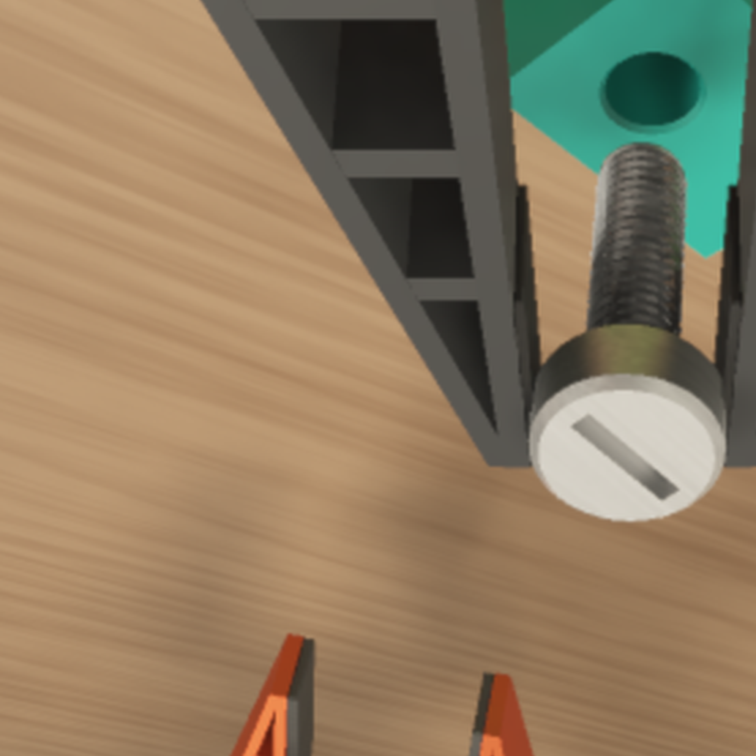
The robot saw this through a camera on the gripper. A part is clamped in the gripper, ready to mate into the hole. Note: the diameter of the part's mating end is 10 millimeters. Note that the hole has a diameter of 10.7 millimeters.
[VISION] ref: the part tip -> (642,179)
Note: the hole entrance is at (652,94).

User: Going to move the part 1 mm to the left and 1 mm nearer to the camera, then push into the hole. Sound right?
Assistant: Not yet. That move goes the wrong way. Swing the part's tail end 2° to the right and 14° further from the camera, pivoting on its tip. Move the part 1 mm to the right and 1 mm nearer to the camera. Then push it straight in.
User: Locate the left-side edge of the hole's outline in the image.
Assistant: (604,95)
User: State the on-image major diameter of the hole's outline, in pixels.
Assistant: 96
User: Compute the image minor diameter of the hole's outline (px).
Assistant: 73
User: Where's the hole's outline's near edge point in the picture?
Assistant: (652,56)
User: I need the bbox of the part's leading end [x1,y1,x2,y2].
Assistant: [599, 140, 685, 217]
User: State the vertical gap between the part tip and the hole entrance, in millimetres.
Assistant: 11
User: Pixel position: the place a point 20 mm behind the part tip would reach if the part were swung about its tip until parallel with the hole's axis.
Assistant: (642,335)
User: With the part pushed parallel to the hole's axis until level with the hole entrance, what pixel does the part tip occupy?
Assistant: (642,102)
